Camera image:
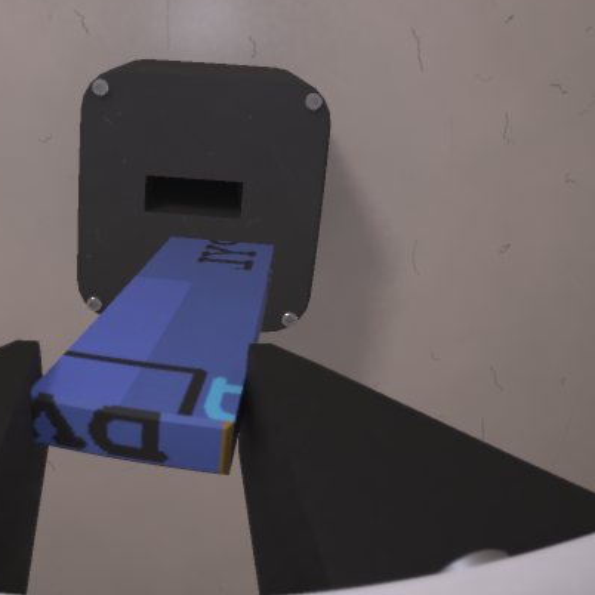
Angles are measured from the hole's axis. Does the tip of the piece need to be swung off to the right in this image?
No.
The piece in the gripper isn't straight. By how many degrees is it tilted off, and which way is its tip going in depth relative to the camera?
5°, tip away from the camera
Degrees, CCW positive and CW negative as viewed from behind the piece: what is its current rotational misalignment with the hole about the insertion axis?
2°
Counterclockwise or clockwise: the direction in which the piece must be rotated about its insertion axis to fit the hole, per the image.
clockwise
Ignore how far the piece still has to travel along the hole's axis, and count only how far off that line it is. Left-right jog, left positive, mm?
8.1 mm
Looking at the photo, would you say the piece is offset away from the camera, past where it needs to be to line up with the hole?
Yes
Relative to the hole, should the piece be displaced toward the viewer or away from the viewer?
Toward the viewer
